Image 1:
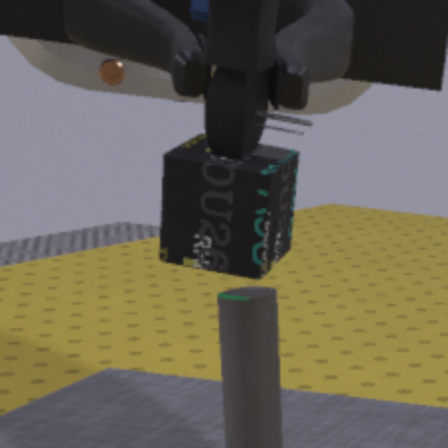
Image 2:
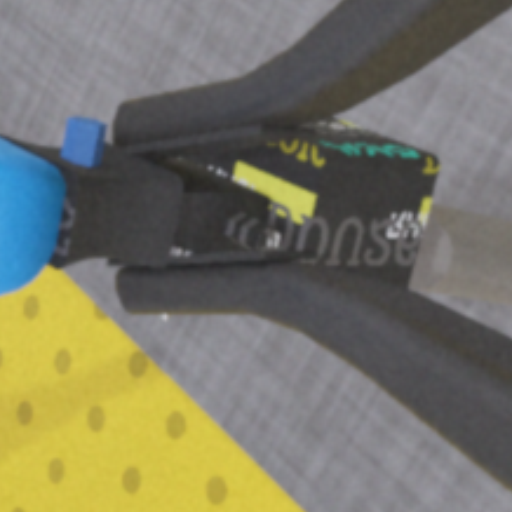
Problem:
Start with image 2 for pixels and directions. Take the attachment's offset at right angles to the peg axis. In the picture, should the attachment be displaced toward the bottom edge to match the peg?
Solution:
Yes

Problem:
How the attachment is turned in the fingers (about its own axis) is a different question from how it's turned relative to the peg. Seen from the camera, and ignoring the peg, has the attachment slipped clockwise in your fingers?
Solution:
Yes

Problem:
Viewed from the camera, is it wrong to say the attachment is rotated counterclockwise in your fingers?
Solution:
Yes

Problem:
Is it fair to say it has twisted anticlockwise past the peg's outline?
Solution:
Yes

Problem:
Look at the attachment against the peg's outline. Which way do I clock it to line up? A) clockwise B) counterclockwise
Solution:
A

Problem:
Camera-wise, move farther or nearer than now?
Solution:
Nearer

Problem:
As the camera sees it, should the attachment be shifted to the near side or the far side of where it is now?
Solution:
the near side

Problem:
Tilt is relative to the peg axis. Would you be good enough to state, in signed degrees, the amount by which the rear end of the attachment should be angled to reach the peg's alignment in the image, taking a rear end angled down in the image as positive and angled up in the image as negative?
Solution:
-7.3°

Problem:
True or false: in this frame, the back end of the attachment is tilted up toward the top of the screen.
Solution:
False

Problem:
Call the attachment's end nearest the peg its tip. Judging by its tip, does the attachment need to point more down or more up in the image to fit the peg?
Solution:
down

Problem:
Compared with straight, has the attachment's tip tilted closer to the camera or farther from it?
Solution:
Closer to the camera.
